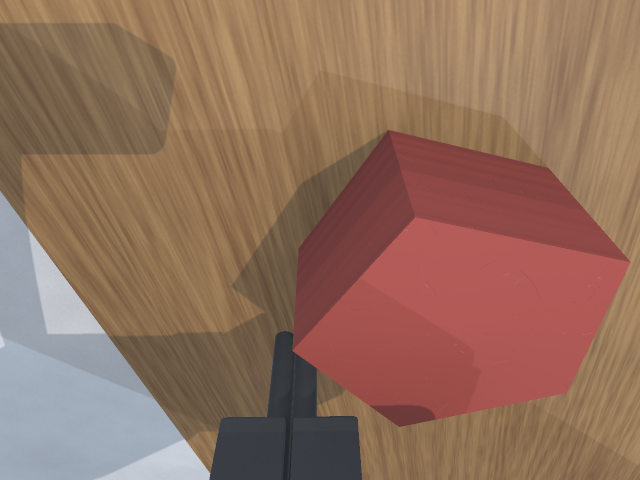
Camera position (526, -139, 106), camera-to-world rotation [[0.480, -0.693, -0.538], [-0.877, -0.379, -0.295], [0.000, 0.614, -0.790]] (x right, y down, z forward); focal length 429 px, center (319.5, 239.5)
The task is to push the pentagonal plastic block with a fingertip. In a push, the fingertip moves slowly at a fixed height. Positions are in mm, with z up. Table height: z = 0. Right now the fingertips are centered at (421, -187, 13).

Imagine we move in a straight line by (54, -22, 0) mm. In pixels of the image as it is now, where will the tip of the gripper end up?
(452, 256)

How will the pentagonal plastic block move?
It slides along with almost no turn.

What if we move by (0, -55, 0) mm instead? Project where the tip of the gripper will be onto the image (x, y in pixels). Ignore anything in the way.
(427, 387)
